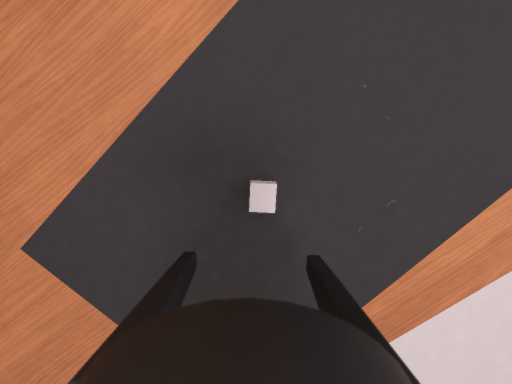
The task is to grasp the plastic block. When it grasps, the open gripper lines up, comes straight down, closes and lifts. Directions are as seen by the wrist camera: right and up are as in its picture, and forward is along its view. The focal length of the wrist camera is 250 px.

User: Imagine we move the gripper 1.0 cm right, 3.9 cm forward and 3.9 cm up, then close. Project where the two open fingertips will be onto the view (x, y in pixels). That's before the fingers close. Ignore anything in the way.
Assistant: [222, 191] and [309, 194]

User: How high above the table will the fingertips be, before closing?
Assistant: 1.8 cm

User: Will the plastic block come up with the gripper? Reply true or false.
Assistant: false

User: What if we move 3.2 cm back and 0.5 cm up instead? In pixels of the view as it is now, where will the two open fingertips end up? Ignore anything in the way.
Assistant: [179, 268] and [320, 271]

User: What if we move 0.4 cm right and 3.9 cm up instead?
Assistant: [204, 192] and [313, 195]

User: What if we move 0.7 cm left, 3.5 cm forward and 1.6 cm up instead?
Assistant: [197, 224] and [286, 226]
